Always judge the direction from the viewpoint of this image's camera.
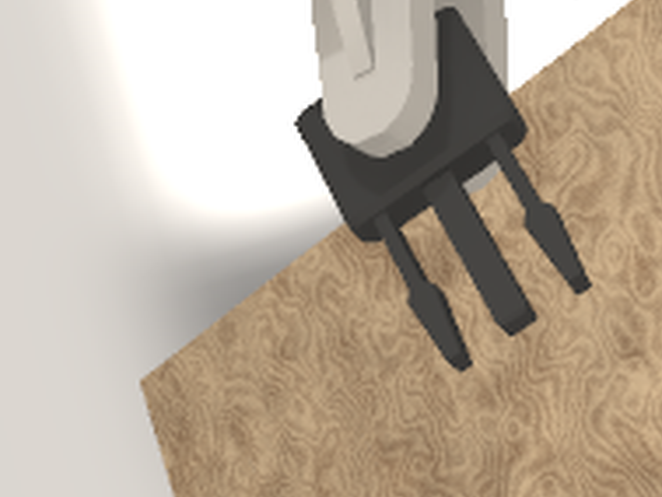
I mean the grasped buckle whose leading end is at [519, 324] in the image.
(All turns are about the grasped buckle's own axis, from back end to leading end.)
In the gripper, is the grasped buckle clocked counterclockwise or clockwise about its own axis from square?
clockwise
